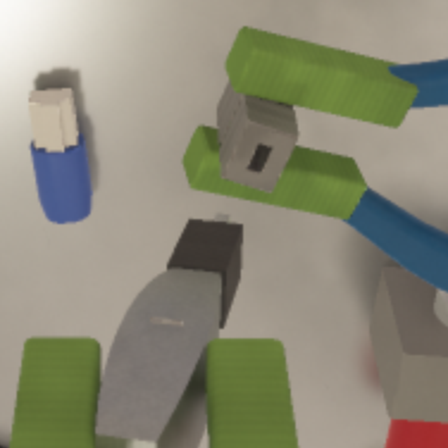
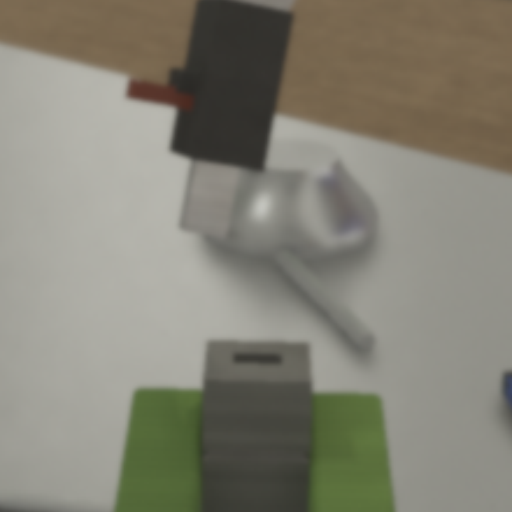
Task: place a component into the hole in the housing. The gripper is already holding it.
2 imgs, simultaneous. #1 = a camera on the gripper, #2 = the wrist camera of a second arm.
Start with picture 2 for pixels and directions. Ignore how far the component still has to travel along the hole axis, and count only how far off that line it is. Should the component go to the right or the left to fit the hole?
It should go to the right.
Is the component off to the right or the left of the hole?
It's off to the left.
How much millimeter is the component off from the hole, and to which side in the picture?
6 mm to the left
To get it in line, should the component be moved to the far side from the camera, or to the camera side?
To the camera side, 5 mm.
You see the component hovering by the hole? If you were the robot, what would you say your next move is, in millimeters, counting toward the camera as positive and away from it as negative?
+5 mm
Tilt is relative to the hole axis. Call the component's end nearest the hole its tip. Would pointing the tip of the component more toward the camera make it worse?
Yes
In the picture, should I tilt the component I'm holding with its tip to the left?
No
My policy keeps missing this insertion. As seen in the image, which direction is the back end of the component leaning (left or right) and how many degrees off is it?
Right, 10 degrees
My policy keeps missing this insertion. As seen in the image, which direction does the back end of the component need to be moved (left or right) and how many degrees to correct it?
Left, 10 degrees
